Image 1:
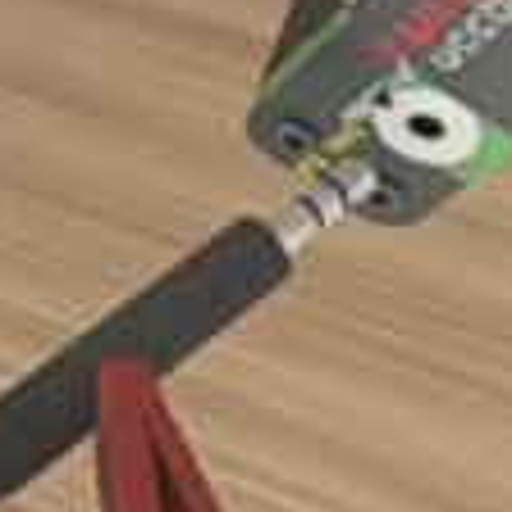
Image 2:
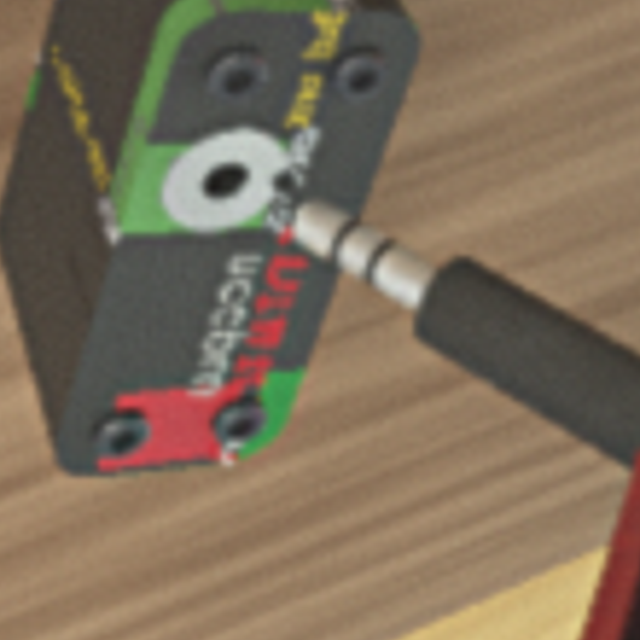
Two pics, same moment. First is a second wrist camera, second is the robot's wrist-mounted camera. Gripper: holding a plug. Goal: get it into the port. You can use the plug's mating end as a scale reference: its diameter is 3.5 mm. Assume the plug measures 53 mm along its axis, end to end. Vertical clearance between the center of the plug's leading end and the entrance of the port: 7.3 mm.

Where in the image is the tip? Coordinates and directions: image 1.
(364, 170)

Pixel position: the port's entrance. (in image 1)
(426, 126)

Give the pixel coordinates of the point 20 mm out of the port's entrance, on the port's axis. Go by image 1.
(384, 283)

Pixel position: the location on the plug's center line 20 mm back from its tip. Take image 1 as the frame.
(217, 283)

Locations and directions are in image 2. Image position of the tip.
(306, 217)

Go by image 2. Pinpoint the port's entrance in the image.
(225, 180)

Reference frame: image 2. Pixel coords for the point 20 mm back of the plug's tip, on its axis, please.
(509, 337)

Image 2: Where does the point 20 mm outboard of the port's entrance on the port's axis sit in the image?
(305, 369)

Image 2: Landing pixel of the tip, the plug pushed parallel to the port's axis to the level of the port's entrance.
(277, 154)

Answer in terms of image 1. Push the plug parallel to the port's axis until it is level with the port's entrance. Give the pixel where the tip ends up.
(379, 117)

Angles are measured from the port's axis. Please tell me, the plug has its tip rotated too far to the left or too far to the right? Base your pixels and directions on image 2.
Too far to the left.

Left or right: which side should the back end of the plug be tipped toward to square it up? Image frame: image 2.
Left
